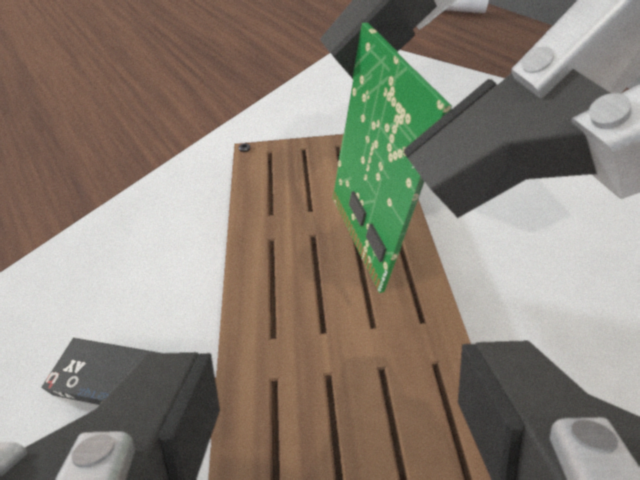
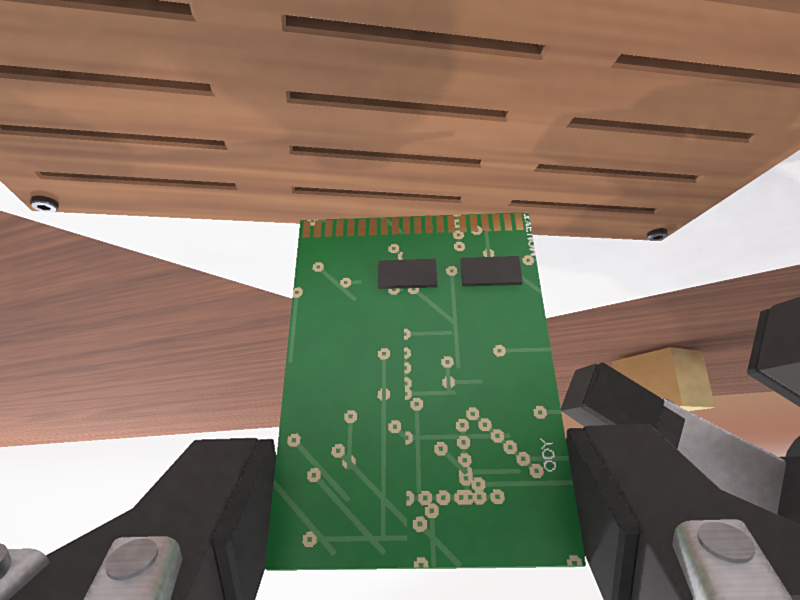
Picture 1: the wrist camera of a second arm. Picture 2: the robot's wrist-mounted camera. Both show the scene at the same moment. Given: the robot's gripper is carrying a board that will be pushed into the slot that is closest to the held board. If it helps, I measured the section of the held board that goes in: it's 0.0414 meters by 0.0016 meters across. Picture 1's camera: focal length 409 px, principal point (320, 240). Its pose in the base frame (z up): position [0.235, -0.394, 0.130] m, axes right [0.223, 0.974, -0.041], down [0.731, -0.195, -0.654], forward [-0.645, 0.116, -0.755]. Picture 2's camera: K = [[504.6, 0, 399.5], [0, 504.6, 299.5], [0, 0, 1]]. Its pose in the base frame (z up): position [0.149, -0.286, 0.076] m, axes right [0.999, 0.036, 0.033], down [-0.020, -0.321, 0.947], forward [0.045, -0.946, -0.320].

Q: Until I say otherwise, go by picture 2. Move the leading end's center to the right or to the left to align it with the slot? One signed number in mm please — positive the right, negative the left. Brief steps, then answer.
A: Leading end at (413, 218), slot at (402, 107)
Gap along the axis ≈ 21.4 mm
Pushed straight in, it lands at (409, 120)
Its miss has a component of 5.9 px to the right
Scale that way ≈ 5.2 px/mm
Offset = 5.9 / 5.2 = 1.1 mm
=> -1.1

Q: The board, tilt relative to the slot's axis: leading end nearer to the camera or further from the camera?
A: further

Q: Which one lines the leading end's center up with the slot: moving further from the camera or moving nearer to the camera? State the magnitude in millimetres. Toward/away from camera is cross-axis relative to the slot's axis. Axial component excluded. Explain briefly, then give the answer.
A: Picture 2: leading end at (413, 218), slot at (402, 107)
Picture 1: leading end at (355, 240), slot at (363, 275)
Let g be the gap along the axis, d the offset away from picture 2's camera, and s the offset to the right in picture 2
s ≈ 1.1 mm
In picture 2 it looks 19.0 mm out along the axis: 0.77 g + 0.64 d = 19.0
In picture 1 it looks -3.0 mm across the axis (right is positive): -0.91 d + 0.41 s = -3.0
Solving: g = 21.5 mm, d = 3.8 mm
=> nearer, 3.8 mm

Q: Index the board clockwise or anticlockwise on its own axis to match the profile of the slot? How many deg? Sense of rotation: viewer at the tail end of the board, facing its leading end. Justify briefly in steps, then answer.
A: Across its leading end, its midline runs from (302, 222) to (526, 214)
Matched to the slot, that would run from (299, 207) to (520, 228)
So it's rolled about 12° anticlockwise
=> clockwise, 12 degrees

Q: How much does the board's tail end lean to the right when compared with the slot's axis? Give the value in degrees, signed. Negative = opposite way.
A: -1
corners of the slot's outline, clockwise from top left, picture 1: (352, 232), (357, 231), (376, 327), (370, 328)
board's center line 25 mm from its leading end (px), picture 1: (371, 176)
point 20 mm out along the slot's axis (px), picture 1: (365, 238)
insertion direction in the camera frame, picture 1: [0.04, 0.65, 0.76]
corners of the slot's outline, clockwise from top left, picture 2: (289, 93), (509, 113), (505, 119), (289, 101)
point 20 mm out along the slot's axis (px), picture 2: (406, 201)
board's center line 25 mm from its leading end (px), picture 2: (417, 345)
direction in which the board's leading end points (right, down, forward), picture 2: [-0.01, -0.88, 0.47]
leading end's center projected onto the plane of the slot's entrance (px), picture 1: (354, 280)

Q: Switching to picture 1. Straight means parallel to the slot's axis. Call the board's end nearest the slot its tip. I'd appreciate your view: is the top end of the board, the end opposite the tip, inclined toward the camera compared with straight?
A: No

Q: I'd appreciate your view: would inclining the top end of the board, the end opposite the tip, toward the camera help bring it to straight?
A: Yes

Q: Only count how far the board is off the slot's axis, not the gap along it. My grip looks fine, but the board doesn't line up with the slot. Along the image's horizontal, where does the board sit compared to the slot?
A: To the left of it.

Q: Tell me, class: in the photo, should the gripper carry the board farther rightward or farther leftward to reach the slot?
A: It should carry it farther rightward.
